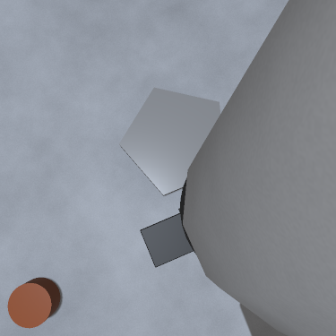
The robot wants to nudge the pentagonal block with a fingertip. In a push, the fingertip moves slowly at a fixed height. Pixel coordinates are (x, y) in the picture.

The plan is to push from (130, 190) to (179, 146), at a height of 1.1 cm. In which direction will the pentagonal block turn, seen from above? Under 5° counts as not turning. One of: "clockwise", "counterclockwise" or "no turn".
counterclockwise
